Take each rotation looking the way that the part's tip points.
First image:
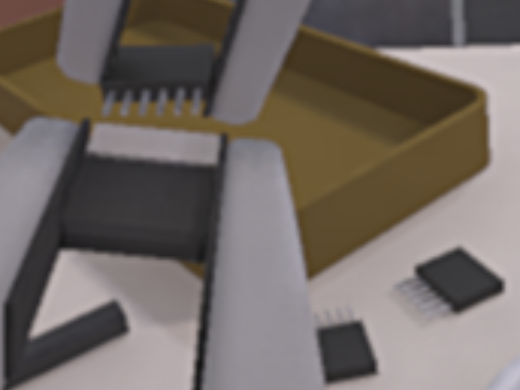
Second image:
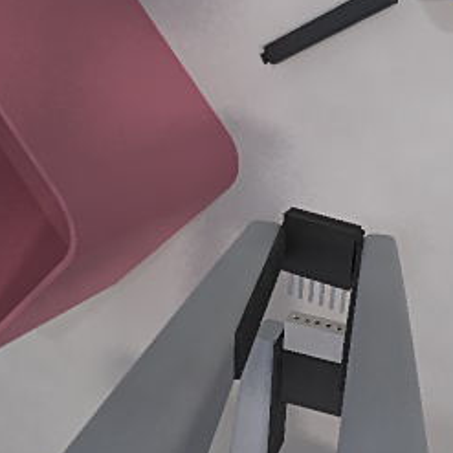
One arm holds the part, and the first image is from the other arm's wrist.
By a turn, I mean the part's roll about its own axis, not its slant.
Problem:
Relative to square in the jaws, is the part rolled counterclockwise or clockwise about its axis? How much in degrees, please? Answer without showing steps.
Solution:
Clockwise, 18.6°

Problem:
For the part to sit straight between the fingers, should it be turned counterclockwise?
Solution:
Yes
